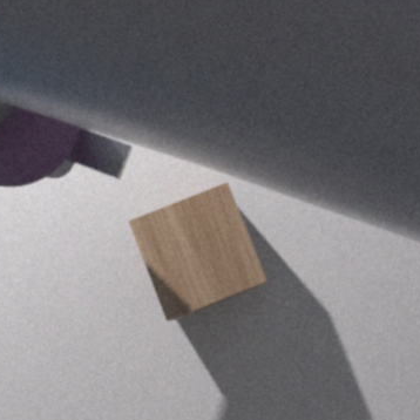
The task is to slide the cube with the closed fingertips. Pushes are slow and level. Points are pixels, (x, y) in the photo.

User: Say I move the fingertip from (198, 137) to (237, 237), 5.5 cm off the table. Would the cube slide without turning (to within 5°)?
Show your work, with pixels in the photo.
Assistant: In the photo, it goes mostly down.
The center of mass is at (200, 254).
The push's line passes right of the center of mass.
Pushing down, right of the center of mass, turns it clockwise.
Answer: No
